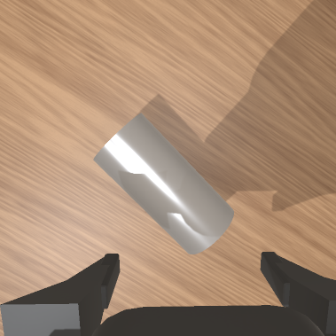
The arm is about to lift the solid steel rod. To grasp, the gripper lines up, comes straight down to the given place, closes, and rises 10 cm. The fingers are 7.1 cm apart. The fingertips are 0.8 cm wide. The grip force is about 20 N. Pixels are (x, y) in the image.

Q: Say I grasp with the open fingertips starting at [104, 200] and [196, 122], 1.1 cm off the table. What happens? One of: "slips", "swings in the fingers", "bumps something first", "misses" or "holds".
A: holds
